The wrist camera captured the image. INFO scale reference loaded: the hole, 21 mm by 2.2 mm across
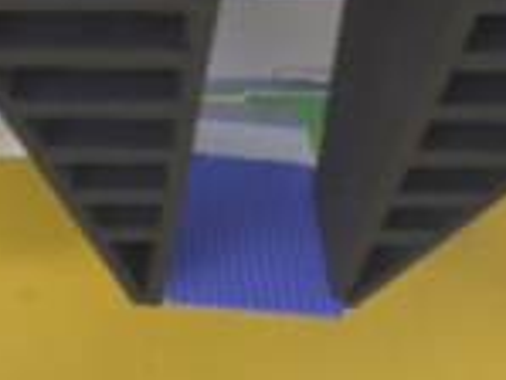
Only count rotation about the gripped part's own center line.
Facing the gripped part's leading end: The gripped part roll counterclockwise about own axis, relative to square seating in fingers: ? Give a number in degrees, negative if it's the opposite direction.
7

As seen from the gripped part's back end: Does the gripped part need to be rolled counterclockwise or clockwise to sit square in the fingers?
counterclockwise

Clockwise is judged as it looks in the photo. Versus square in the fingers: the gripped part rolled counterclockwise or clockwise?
clockwise

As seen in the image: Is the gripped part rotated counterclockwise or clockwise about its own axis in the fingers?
clockwise
